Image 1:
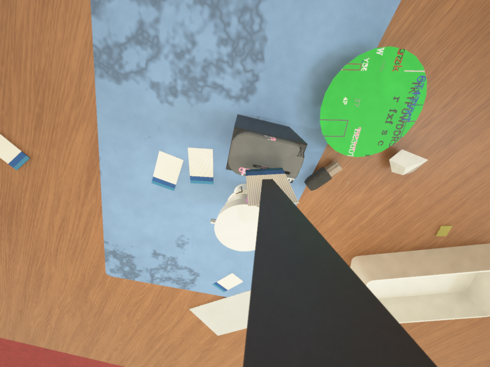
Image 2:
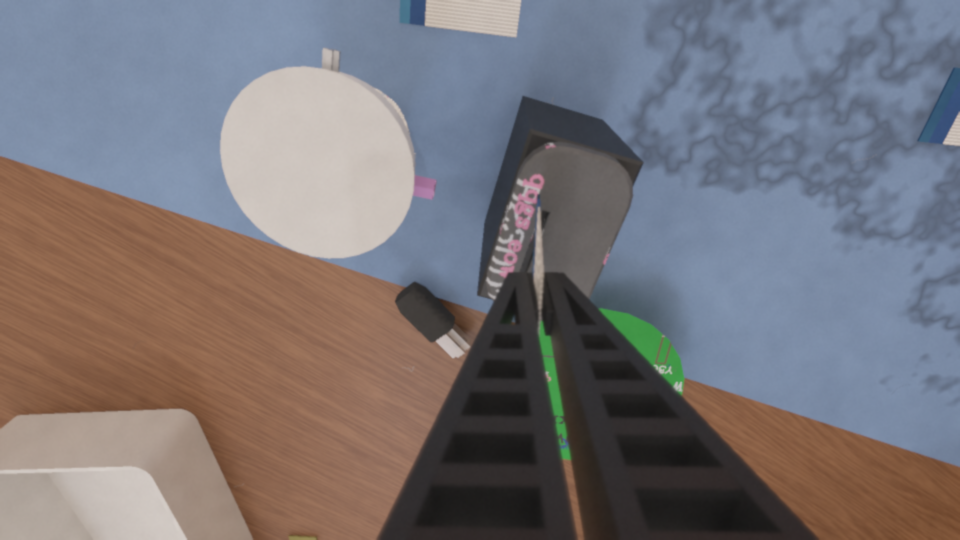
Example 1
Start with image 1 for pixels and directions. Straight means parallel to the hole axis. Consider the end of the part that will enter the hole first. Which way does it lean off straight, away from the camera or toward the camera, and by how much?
Toward the camera, 3°
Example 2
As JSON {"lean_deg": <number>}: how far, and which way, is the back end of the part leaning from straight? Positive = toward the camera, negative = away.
{"lean_deg": -3}
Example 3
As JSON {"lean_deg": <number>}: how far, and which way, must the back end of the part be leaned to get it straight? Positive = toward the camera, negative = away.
{"lean_deg": 3}
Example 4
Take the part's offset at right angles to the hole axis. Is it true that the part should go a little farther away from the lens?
Yes
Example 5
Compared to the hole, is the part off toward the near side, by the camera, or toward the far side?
Toward the near side, 2.9 mm.
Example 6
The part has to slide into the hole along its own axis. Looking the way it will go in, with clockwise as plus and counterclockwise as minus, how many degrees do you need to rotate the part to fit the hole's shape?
+16°
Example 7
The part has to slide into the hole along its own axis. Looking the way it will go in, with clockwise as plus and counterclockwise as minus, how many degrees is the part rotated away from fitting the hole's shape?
-16°
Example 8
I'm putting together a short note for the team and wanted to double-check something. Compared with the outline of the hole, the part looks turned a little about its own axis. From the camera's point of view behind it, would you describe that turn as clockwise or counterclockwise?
Counterclockwise
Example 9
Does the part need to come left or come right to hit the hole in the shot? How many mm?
Right, 5.7 mm
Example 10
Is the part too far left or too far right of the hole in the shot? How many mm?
Left, 5.7 mm
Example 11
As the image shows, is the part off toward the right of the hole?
No
